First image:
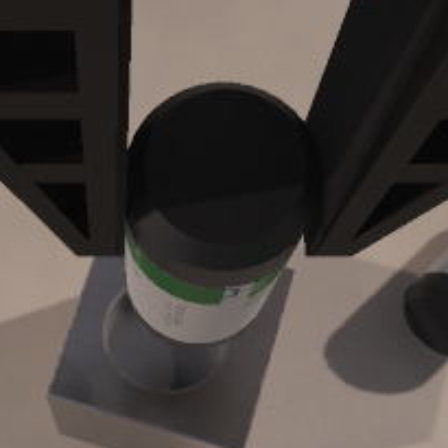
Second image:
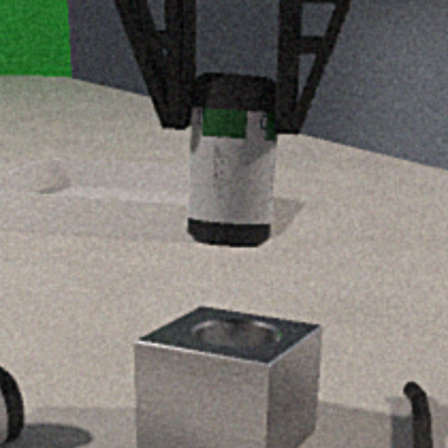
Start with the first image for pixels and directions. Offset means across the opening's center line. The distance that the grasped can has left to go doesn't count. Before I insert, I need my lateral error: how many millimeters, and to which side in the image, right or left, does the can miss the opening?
3.0 mm, right

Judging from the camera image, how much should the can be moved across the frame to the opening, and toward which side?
3.0 mm toward the left

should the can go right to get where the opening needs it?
no

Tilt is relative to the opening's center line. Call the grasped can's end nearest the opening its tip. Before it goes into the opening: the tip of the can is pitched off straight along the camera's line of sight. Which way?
Away from the lens
